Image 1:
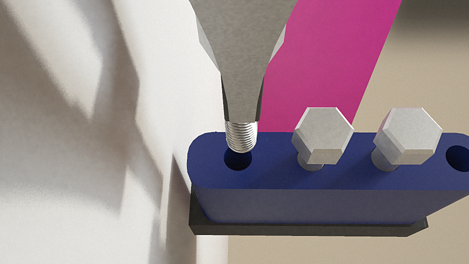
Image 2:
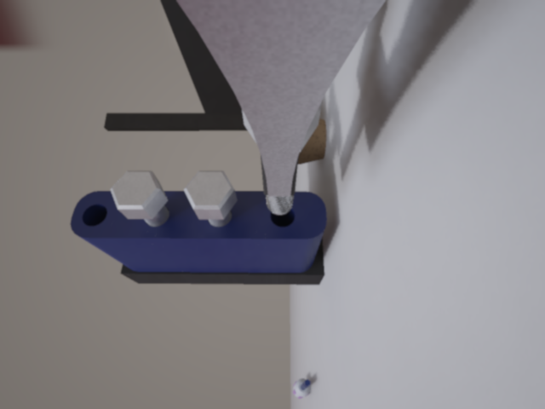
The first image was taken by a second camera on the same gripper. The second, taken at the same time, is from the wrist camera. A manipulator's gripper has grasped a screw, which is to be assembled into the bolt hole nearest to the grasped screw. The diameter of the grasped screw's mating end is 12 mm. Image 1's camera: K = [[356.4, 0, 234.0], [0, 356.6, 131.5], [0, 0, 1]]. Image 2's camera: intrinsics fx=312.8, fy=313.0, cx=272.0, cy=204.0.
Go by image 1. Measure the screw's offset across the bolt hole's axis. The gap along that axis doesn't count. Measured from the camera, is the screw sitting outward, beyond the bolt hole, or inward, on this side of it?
Outward

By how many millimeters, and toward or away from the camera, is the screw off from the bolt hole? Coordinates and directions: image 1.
0.9 mm away from the camera.

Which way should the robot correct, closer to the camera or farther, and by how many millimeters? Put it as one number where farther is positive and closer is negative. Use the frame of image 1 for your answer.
-0.9 mm

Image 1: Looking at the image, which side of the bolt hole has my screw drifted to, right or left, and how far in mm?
Right, 1.5 mm

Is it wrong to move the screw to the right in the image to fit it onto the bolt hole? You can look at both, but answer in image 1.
Yes
